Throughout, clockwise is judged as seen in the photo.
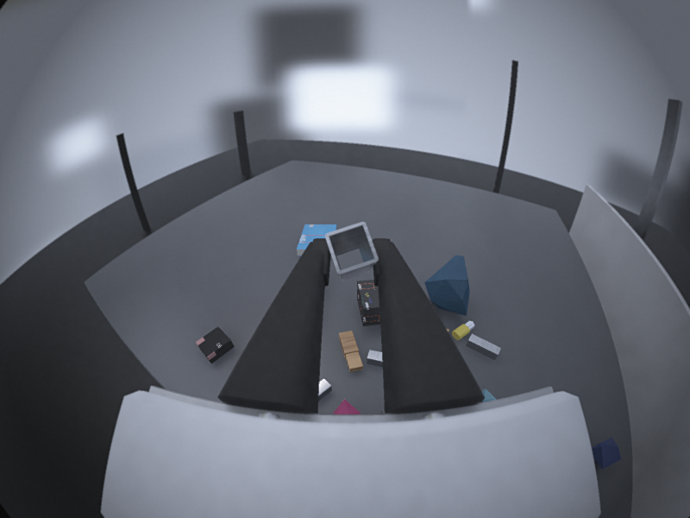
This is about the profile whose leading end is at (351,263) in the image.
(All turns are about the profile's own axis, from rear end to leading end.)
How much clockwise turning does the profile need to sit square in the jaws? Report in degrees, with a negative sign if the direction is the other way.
19
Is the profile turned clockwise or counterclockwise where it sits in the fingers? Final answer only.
Counterclockwise
